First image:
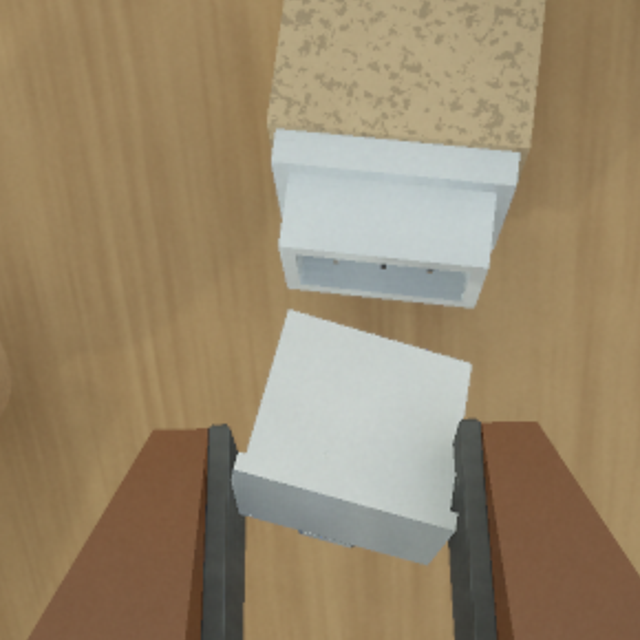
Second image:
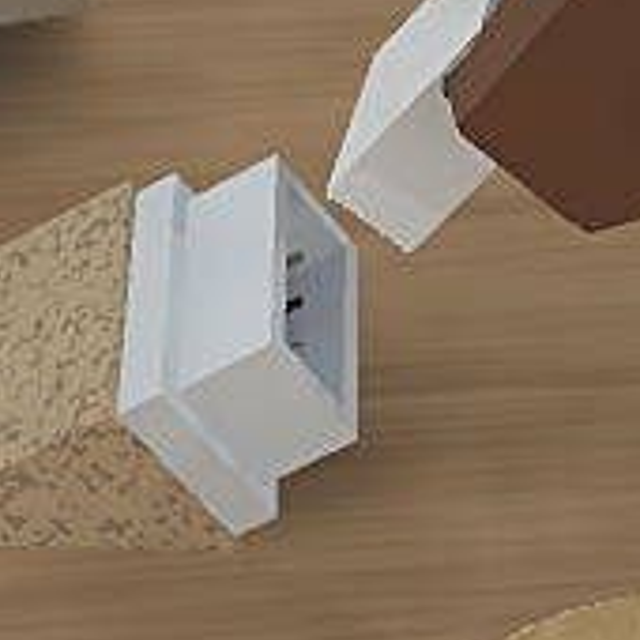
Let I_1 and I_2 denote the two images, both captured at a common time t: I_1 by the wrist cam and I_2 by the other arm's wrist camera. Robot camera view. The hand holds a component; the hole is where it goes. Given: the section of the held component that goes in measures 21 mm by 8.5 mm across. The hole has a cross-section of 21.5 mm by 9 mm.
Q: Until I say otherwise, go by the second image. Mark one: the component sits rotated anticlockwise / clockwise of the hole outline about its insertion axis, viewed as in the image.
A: clockwise
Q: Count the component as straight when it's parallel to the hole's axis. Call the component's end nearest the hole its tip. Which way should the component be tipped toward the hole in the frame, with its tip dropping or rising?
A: rising
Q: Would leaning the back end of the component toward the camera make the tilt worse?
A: Yes
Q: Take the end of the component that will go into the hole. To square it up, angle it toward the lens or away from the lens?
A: Toward the lens
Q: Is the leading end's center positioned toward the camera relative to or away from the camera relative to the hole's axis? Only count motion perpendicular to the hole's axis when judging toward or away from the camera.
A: Toward
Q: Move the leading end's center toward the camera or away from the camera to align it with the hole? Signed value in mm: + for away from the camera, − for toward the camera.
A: 4.8
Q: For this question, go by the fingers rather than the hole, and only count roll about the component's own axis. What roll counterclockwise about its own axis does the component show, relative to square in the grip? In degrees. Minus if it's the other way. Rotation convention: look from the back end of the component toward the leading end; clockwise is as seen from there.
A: -13
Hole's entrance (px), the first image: (381, 278)
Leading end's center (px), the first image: (372, 358)
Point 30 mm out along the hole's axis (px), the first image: (352, 511)
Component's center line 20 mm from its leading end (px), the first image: (338, 508)
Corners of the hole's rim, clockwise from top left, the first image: (295, 254), (471, 273), (461, 301), (300, 284)
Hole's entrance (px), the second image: (316, 292)
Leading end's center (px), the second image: (390, 153)
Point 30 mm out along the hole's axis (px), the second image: (618, 137)
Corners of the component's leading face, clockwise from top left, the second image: (373, 56), (451, 114), (408, 255), (323, 195)
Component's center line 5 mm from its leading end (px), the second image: (425, 115)
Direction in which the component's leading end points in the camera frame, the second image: [-0.59, 0.61, 0.52]
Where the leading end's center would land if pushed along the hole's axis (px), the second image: (256, 223)
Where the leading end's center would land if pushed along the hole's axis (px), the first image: (385, 247)
